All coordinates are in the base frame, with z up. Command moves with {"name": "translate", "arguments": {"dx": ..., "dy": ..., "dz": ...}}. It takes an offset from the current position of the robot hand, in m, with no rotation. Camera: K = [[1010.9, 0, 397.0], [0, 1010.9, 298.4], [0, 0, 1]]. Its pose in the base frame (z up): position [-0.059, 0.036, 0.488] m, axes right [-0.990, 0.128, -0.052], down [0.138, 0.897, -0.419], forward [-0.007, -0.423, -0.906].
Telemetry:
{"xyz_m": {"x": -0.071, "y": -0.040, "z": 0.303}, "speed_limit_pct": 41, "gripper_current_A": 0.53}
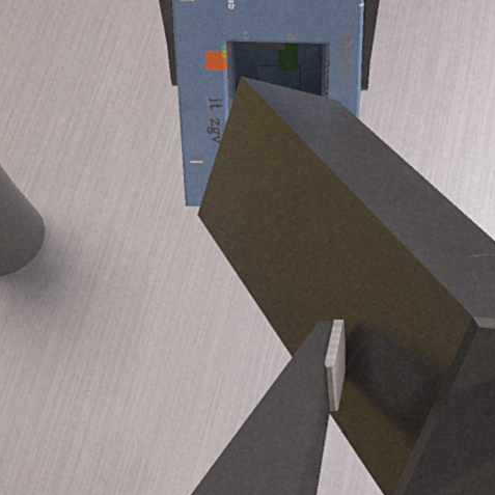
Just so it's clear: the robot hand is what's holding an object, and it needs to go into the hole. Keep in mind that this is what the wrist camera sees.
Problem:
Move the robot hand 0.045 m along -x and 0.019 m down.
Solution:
{"name": "translate", "arguments": {"dx": -0.045, "dy": 0.000, "dz": -0.019}}

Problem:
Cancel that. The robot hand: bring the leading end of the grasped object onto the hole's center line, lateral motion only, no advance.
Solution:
{"name": "translate", "arguments": {"dx": -0.002, "dy": 0.001, "dz": -0.002}}
